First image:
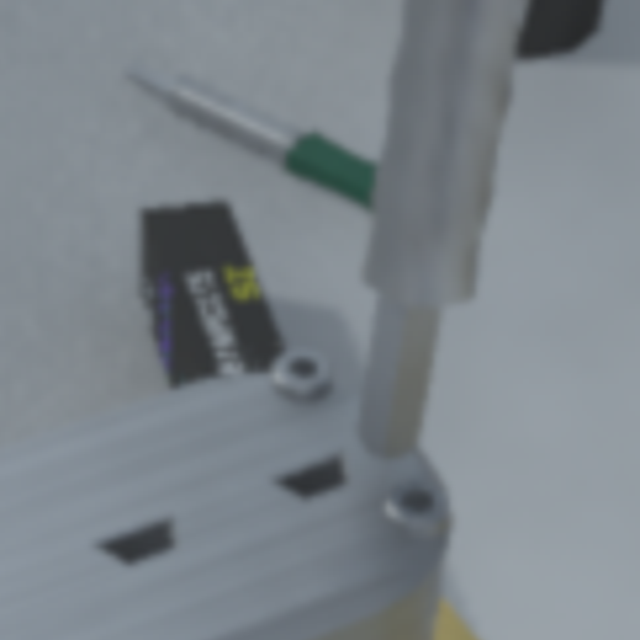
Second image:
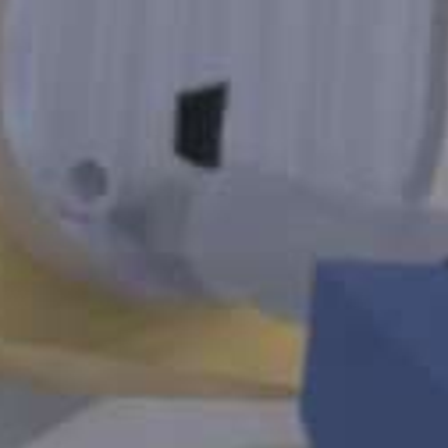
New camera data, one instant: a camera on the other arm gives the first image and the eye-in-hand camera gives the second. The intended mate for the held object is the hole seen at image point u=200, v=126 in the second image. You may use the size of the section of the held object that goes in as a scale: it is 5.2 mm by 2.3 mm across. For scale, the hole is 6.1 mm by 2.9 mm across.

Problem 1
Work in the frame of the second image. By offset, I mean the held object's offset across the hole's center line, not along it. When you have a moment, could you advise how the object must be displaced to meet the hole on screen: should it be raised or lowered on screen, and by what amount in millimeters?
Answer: Raised, 4.9 mm

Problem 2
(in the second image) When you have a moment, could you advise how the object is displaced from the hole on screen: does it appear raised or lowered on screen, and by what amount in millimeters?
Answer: Lowered, 4.9 mm

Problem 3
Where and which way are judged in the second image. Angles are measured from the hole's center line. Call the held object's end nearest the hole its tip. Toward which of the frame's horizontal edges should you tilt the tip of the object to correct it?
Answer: Toward the bottom edge

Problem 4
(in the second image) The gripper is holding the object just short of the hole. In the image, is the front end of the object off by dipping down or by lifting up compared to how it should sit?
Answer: up

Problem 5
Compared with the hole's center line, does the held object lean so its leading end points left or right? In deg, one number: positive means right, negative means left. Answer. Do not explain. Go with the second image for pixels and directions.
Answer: -8

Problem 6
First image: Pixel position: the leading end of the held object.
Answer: [390, 453]

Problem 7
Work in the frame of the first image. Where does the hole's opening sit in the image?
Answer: [316, 477]

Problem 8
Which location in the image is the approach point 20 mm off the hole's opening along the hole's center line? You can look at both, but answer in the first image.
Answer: [336, 254]

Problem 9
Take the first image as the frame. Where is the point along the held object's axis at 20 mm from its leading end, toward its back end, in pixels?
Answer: [433, 195]

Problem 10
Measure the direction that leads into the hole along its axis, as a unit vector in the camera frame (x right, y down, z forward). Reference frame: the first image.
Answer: [-0.09, 0.65, 0.76]

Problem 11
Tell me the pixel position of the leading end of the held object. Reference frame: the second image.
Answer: [169, 204]

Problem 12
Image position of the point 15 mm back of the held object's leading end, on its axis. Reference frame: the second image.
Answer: [264, 236]

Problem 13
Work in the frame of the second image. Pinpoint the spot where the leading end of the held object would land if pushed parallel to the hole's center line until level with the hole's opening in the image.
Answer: [163, 206]

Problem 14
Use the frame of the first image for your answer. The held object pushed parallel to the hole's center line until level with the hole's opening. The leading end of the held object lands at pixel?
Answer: [388, 470]

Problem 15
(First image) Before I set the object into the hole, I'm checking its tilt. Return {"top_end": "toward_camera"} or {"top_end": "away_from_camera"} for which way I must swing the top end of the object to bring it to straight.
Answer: {"top_end": "toward_camera"}

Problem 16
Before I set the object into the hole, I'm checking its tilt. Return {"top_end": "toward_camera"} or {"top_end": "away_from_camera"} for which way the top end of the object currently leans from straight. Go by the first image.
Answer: {"top_end": "away_from_camera"}
